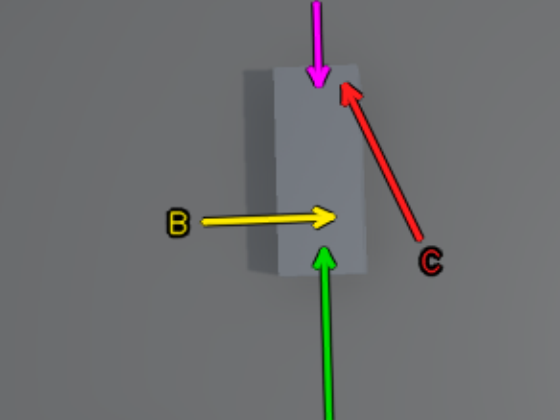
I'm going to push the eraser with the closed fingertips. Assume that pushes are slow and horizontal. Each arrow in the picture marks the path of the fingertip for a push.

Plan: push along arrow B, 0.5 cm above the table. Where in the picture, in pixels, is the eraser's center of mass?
(321, 172)

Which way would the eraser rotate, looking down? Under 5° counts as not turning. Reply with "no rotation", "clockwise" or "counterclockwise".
counterclockwise
